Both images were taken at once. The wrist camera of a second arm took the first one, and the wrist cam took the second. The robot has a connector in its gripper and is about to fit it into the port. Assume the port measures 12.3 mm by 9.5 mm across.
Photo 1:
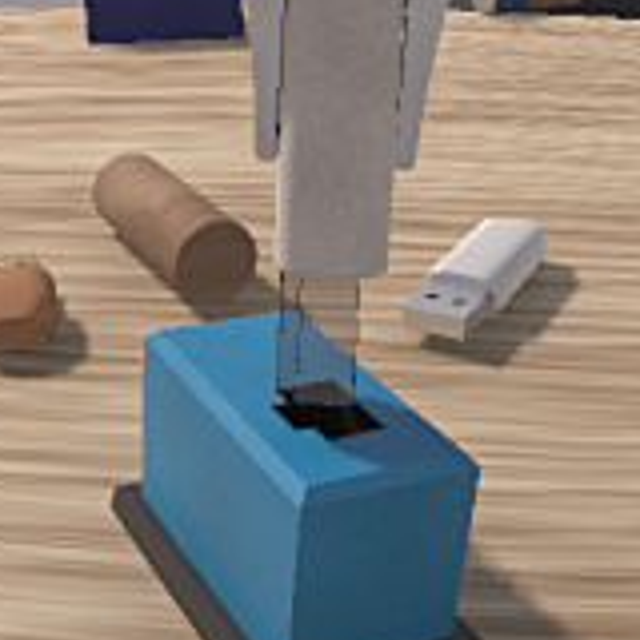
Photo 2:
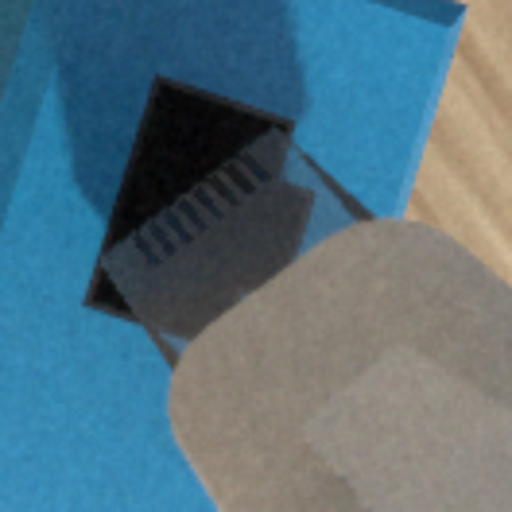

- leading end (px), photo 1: (325, 388)
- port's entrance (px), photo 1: (330, 409)
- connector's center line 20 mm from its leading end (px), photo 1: (333, 219)
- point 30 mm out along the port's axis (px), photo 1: (354, 164)
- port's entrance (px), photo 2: (189, 213)
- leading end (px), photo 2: (224, 238)
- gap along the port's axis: 2.8 mm
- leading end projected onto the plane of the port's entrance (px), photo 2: (201, 222)
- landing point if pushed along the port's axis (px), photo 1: (323, 409)
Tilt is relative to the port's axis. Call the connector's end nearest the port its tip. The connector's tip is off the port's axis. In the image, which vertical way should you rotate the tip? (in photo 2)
Down
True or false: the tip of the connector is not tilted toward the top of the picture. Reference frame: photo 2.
False
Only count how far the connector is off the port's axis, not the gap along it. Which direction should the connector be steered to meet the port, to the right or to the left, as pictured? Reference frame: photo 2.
It should be steered to the left.
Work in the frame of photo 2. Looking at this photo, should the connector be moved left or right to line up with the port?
It should be moved left.
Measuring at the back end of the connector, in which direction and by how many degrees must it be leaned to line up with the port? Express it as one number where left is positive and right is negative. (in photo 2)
-5°
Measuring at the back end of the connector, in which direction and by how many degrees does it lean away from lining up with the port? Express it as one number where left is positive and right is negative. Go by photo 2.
+5°
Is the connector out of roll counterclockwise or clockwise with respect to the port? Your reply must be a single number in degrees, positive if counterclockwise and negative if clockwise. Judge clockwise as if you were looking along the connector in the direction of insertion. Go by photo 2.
-31
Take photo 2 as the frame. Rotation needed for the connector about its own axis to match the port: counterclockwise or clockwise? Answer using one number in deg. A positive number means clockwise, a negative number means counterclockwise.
-31
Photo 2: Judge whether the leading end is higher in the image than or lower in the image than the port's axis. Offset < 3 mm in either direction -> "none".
none
